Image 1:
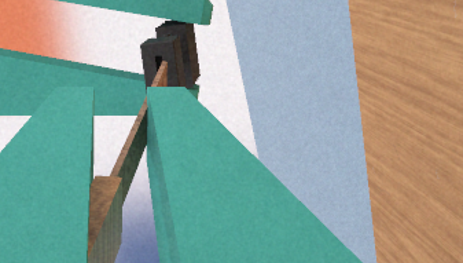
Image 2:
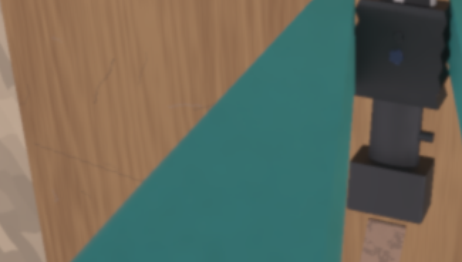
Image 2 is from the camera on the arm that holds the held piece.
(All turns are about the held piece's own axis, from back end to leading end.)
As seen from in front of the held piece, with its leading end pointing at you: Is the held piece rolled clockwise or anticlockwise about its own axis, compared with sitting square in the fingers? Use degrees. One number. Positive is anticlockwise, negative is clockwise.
16

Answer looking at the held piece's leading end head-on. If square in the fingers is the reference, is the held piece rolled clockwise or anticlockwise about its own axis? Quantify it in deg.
16° anticlockwise

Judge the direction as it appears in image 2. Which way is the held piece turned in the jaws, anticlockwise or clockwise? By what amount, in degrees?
16° clockwise

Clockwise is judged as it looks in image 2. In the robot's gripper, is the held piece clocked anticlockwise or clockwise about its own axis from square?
clockwise
